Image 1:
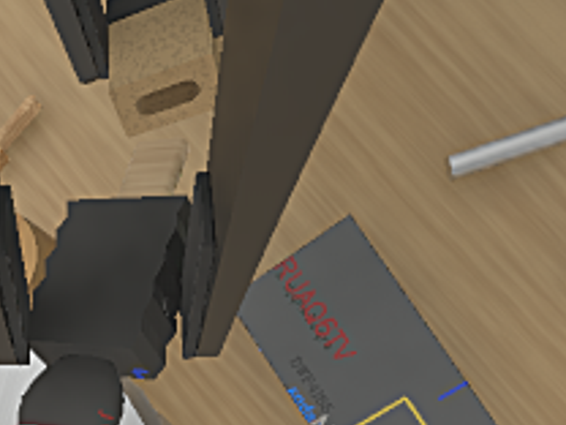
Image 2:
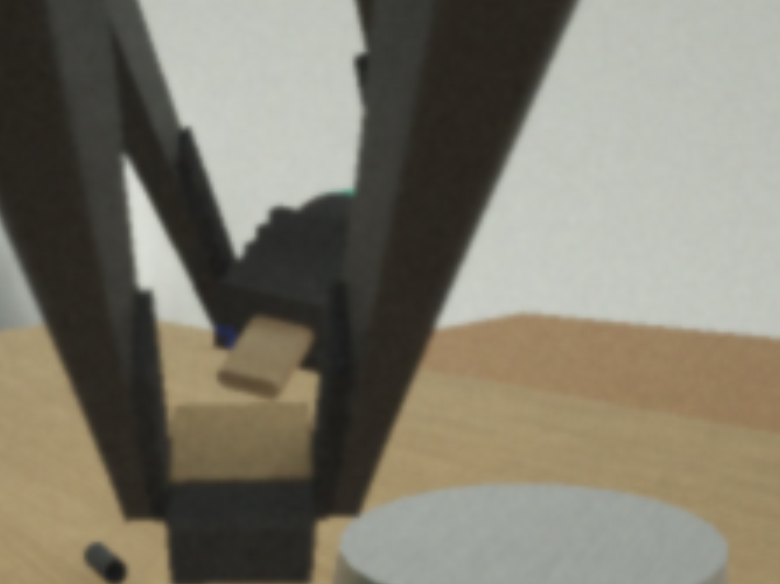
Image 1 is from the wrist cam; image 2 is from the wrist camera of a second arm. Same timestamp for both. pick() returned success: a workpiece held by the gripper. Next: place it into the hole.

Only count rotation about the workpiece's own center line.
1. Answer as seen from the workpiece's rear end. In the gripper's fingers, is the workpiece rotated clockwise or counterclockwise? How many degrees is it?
24° counterclockwise
